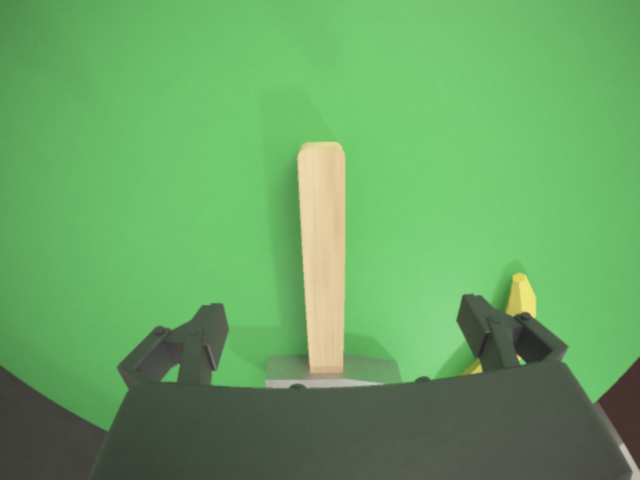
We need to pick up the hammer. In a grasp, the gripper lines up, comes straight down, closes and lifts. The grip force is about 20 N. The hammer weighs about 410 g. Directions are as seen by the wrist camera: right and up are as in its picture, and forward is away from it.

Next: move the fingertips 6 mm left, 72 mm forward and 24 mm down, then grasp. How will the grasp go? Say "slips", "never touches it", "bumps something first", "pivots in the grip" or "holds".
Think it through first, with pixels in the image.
Open fingertips: (249, 326) and (405, 321)
Their height above the table: 9 mm
Way in: clear.
The fingers overlap it by 9 mm from their tips.
Width at the pads: 21 mm
Once gripped, the pads press on it head-on.
Weight: about 410 g
Center of mass: (322, 370), 40 mm horizontally from the middle of where it's gripped
The pads can hold that.
Answer: holds

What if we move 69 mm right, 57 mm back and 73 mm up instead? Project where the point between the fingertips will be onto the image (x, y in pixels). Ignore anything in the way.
(567, 113)

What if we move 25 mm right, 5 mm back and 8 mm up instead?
(407, 297)

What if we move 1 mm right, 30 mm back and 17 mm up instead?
(356, 284)

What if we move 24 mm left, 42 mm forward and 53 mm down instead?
(297, 385)
